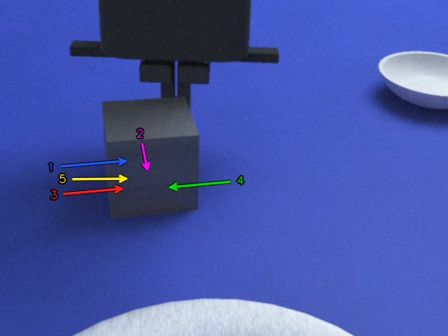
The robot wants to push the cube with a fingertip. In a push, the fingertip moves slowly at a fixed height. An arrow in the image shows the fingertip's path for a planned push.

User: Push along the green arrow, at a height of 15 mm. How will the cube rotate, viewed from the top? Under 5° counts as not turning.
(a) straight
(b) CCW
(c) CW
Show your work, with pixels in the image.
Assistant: The push goes from (230, 181) to (170, 187).
In the image, it goes mostly left.
The center of mass is at (149, 155). Projected to the push's height, it's at (149, 166).
The push's line passes below the center of mass.
Pushing left, below the center of mass, turns it clockwise.
Answer: c
